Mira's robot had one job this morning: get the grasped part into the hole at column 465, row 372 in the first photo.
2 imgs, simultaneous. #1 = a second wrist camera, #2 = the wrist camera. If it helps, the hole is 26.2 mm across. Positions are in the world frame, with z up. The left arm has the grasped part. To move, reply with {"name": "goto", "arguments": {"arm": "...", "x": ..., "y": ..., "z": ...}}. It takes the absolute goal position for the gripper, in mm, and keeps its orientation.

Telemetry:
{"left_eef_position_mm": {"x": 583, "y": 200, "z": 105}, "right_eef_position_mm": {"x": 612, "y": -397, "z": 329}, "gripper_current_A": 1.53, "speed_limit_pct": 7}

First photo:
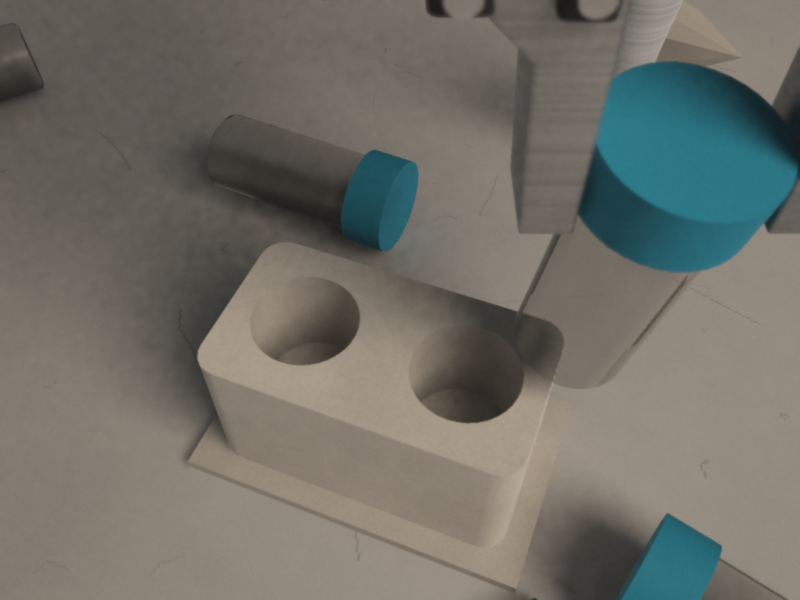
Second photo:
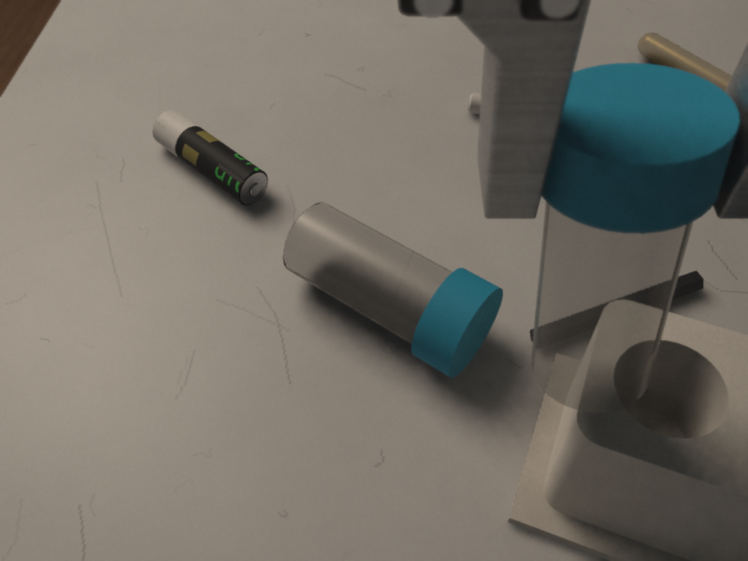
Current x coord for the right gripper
612

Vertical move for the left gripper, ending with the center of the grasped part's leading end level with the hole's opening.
{"name": "goto", "arguments": {"arm": "left", "x": 583, "y": 200, "z": 94}}

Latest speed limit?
7%
